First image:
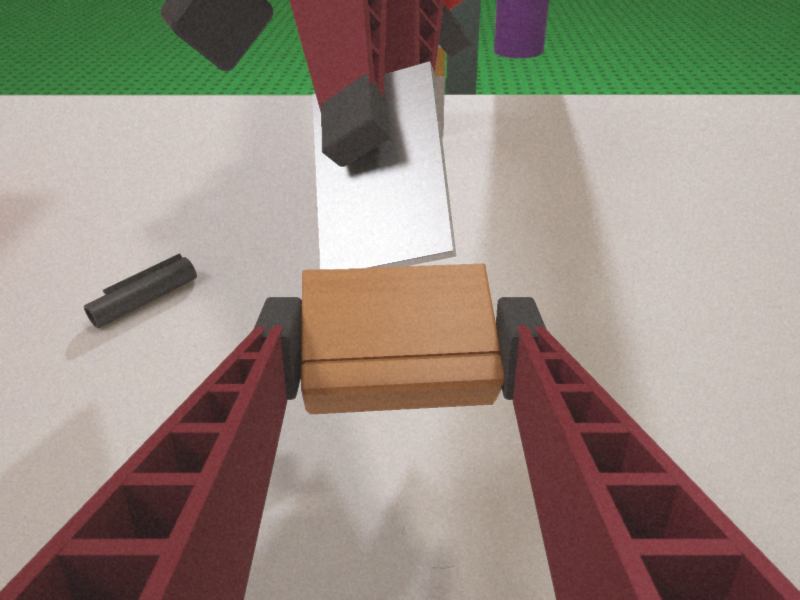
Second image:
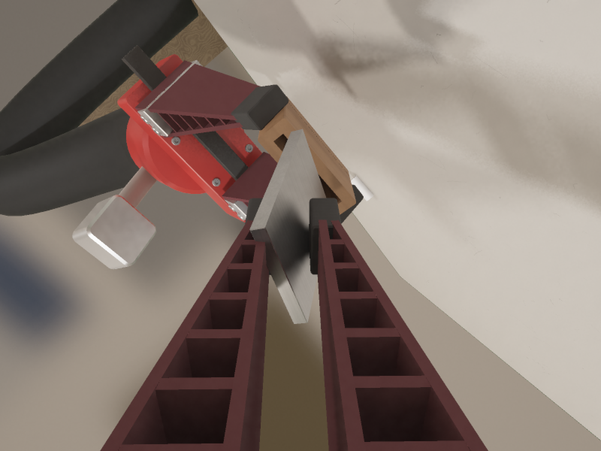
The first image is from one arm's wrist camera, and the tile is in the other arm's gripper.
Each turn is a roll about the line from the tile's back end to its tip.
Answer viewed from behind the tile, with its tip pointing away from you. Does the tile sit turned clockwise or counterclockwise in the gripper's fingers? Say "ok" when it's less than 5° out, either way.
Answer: Counterclockwise

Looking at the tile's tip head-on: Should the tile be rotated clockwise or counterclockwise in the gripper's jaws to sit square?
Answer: Counterclockwise
